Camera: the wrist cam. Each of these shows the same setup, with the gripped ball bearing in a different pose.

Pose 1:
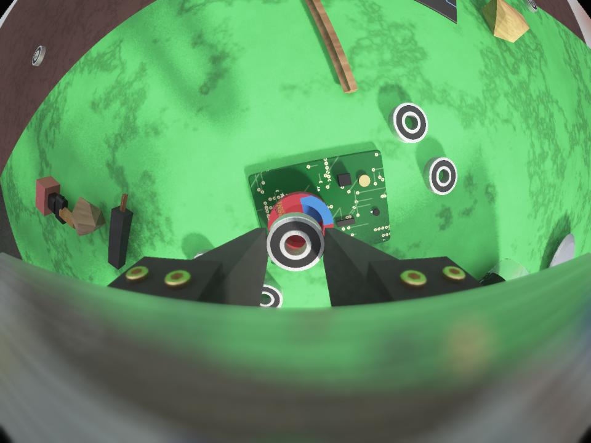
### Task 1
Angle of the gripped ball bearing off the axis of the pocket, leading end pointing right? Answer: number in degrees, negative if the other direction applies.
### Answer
1
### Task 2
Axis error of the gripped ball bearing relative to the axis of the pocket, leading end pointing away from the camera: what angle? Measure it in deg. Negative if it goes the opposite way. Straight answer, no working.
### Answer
1
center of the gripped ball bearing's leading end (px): (295, 239)
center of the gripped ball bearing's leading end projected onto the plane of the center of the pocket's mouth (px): (295, 222)

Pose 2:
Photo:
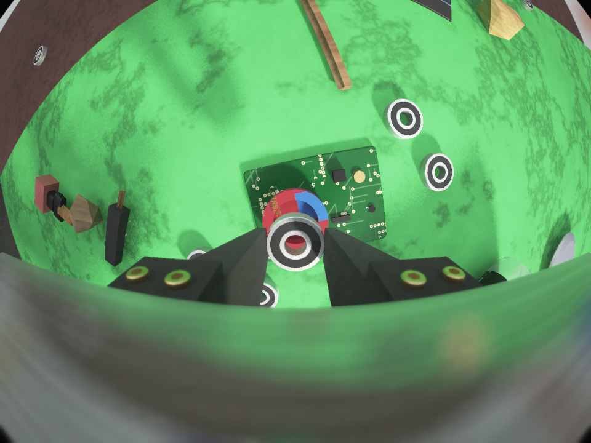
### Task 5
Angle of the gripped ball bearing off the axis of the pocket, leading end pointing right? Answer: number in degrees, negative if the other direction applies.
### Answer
0
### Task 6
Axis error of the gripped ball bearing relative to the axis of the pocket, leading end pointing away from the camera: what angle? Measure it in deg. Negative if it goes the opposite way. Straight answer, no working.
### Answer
0
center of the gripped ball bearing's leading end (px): (295, 239)
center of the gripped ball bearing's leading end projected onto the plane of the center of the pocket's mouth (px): (295, 222)

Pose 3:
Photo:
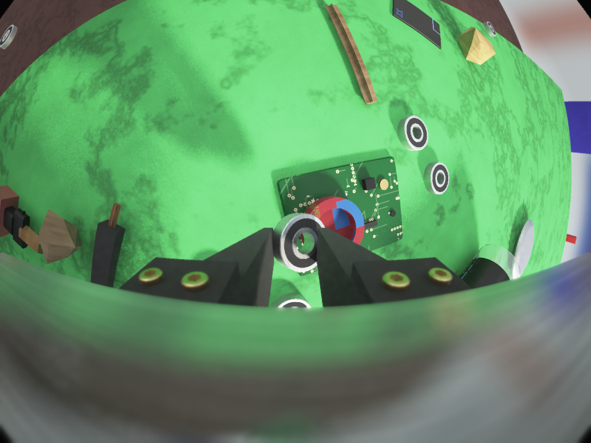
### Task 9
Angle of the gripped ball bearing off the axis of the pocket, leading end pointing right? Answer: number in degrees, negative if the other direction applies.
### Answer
-19
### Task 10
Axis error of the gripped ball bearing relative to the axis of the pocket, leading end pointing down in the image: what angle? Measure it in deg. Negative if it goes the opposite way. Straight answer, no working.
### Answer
6
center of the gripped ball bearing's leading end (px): (295, 240)
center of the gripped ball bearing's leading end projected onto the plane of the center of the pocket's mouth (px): (287, 232)

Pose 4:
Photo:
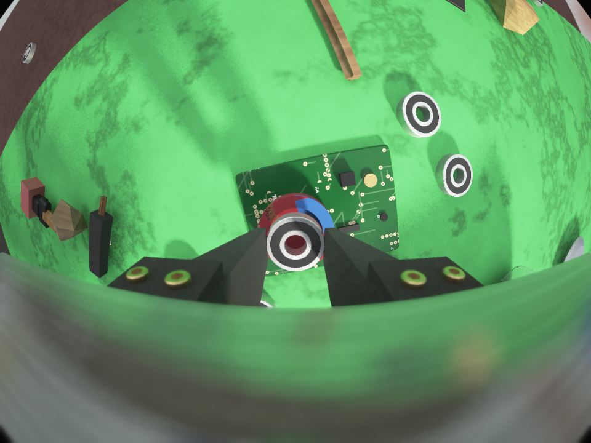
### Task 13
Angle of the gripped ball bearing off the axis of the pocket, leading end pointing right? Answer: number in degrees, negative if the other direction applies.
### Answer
0
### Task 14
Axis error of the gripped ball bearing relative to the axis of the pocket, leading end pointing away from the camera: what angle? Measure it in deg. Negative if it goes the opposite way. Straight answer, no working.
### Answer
0
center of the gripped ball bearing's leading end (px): (295, 239)
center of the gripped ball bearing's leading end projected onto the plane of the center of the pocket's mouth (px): (295, 234)

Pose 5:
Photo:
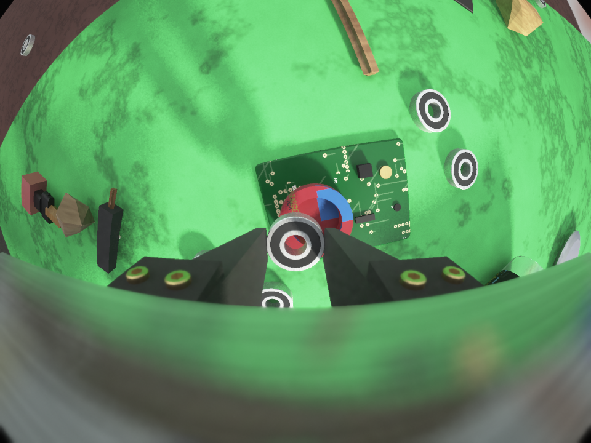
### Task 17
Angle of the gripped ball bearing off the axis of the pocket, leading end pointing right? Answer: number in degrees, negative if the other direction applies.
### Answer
1
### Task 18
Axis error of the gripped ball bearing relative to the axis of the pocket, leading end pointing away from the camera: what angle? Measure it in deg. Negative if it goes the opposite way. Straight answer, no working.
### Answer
2
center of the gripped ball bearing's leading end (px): (295, 239)
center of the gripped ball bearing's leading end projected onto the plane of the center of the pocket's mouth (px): (295, 230)

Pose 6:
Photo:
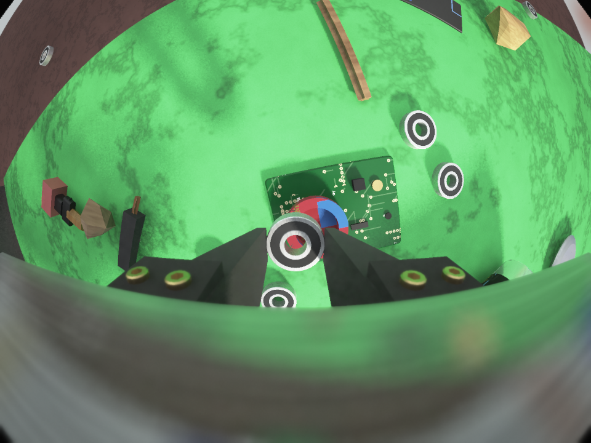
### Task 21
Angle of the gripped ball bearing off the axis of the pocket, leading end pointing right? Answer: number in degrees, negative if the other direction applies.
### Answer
0
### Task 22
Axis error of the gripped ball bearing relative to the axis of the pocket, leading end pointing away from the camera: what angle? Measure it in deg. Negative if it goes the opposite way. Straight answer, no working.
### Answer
-1
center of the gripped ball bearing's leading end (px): (295, 239)
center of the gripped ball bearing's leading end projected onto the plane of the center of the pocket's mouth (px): (295, 222)

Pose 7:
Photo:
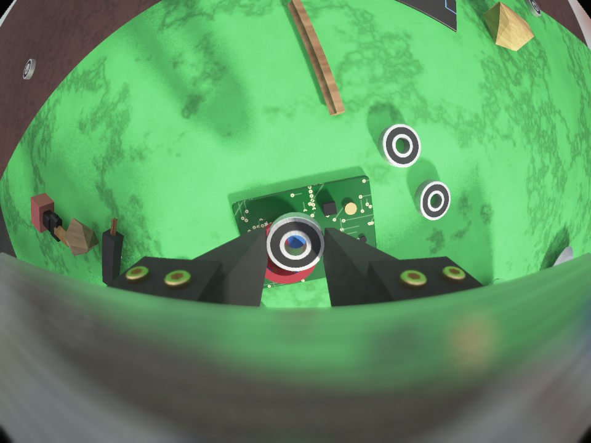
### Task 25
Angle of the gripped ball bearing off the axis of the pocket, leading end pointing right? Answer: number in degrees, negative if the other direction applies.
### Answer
0
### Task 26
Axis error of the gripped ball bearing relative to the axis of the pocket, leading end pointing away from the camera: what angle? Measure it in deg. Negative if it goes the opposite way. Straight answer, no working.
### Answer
0
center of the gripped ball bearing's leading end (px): (295, 238)
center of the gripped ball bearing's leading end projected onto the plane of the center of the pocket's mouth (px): (295, 225)

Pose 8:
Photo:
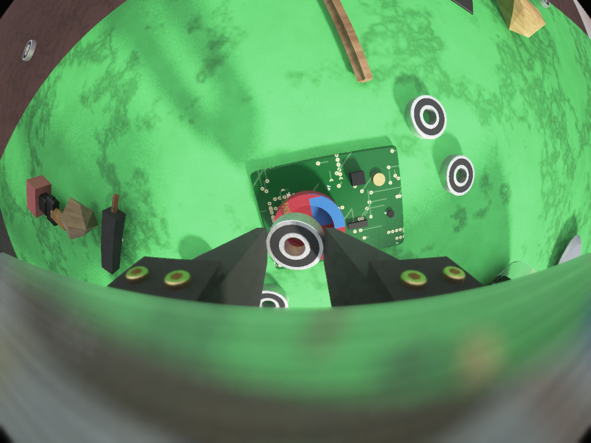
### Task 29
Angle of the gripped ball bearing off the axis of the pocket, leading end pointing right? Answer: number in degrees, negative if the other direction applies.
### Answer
10
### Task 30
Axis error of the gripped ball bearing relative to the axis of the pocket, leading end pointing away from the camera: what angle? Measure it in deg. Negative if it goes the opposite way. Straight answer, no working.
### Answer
-7
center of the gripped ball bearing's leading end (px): (297, 237)
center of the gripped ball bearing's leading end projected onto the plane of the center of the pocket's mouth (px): (296, 227)
